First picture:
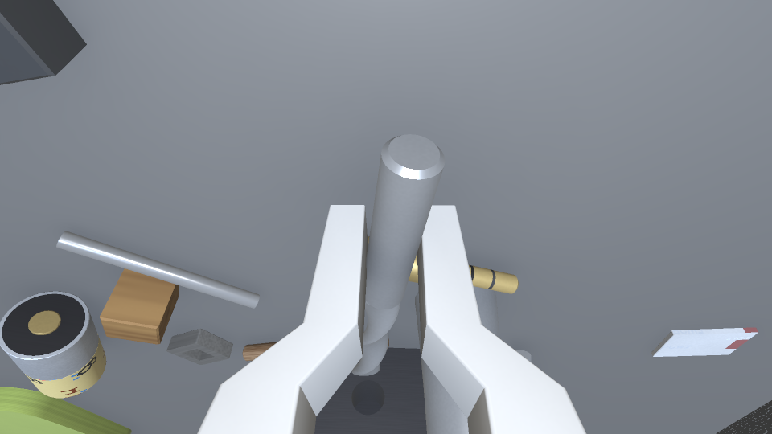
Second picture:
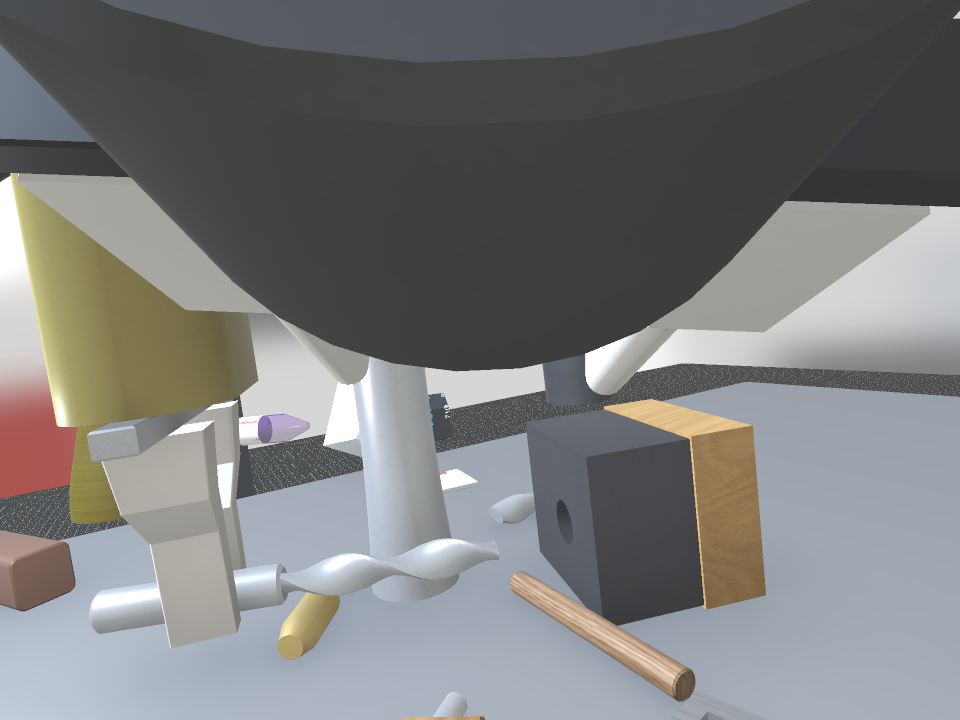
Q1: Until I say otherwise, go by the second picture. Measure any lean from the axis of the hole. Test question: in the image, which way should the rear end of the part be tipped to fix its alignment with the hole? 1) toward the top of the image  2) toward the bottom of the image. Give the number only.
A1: 2
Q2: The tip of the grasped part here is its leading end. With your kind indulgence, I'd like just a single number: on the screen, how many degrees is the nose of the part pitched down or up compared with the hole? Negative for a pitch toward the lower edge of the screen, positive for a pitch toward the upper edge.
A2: -2.4°
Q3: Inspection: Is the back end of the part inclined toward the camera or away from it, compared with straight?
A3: The back end is inclined 4.2° away from the camera.
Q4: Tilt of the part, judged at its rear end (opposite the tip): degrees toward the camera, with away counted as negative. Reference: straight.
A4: -4.2°
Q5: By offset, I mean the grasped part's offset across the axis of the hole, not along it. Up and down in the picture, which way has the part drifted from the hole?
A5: Down
